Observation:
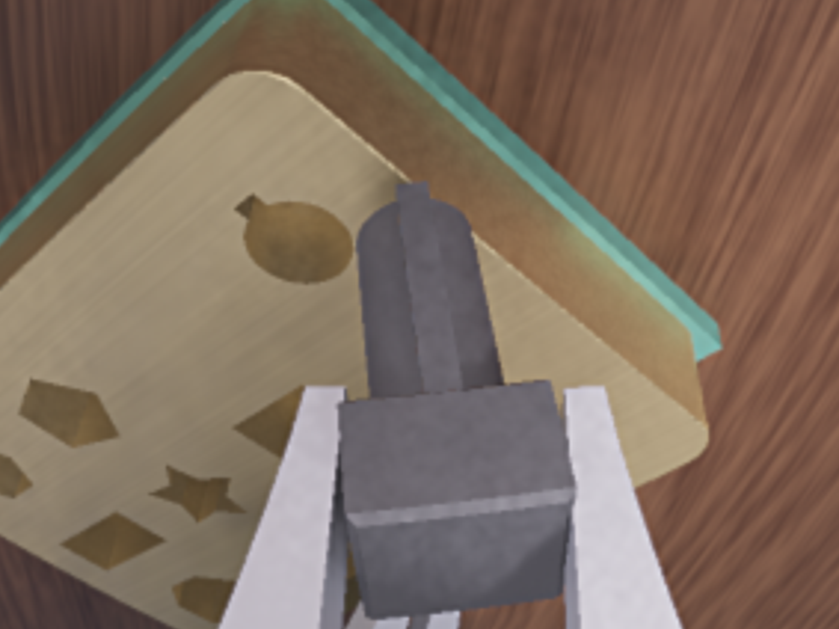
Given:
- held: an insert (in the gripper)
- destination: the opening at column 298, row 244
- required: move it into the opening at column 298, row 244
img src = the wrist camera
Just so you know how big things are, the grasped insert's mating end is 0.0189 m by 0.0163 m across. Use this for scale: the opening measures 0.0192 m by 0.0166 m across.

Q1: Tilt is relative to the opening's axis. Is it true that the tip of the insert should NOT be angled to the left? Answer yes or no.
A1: yes
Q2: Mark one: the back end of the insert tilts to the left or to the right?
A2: right
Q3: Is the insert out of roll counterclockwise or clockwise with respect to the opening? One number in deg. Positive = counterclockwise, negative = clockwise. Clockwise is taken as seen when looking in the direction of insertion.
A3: -42
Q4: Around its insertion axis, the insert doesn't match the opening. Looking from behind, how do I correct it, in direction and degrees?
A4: Counter-clockwise by 42°
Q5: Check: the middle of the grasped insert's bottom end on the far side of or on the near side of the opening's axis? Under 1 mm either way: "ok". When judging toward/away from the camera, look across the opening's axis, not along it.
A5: Near side
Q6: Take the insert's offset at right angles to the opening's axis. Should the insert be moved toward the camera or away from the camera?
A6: away from the camera
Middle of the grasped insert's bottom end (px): (414, 242)
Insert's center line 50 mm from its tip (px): (463, 559)
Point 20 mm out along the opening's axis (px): (276, 344)
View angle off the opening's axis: 44°
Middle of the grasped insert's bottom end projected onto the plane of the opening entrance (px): (417, 215)
